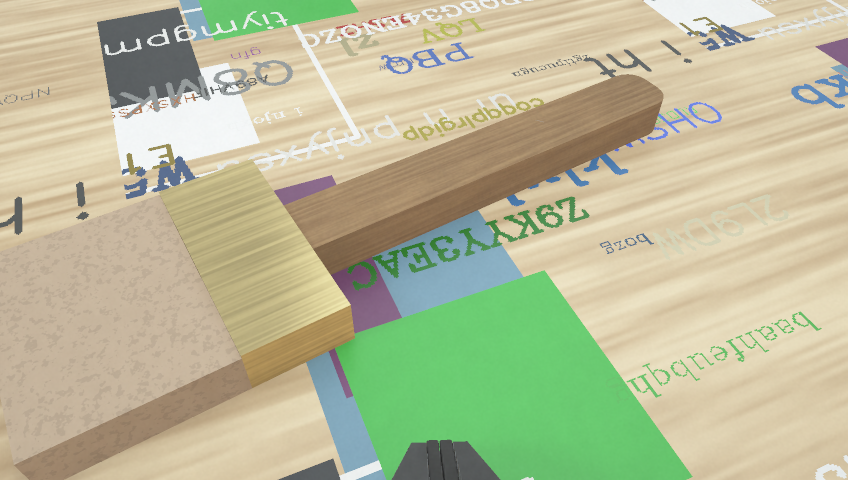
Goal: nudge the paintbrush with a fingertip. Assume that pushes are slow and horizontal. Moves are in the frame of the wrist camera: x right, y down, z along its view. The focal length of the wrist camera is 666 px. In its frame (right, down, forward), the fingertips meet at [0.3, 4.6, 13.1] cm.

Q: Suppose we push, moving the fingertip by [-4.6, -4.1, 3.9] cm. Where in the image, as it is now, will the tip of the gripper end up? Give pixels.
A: [256, 256]

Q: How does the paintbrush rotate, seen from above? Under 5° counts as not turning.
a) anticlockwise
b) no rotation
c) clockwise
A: c

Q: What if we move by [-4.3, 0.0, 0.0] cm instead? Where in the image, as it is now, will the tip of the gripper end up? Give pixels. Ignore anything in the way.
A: [218, 471]

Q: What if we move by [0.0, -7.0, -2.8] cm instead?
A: [443, 83]

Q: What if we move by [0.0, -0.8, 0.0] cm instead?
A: [439, 428]

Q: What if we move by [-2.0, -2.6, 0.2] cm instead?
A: [340, 337]
